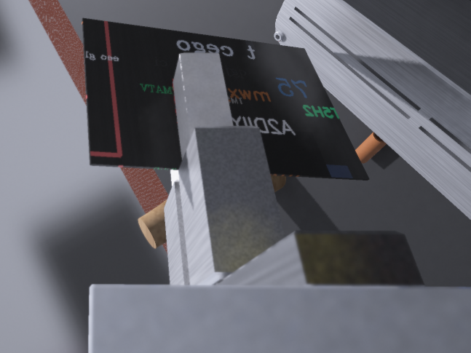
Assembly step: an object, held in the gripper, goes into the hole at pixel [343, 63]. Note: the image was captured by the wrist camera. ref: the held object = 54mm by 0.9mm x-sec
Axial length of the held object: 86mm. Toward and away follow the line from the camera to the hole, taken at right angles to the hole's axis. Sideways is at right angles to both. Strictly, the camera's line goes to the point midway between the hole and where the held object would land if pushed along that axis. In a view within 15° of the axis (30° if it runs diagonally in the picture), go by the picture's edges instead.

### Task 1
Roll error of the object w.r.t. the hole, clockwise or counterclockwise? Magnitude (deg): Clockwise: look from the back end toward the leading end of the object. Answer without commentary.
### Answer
1° clockwise

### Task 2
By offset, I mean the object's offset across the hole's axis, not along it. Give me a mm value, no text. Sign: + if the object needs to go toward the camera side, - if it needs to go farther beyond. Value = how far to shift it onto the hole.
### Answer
-2.8

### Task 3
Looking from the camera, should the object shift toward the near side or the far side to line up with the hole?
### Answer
Far side

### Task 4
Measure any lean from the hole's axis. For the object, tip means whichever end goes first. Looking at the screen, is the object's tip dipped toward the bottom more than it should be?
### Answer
Yes

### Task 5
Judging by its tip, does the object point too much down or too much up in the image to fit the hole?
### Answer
down
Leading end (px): [332, 107]
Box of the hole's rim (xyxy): [290, 17, 408, 117]
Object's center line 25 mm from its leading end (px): [268, 100]
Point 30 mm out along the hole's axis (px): [281, 97]
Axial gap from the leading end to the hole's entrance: 17.6 mm
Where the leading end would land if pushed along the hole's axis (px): [369, 85]
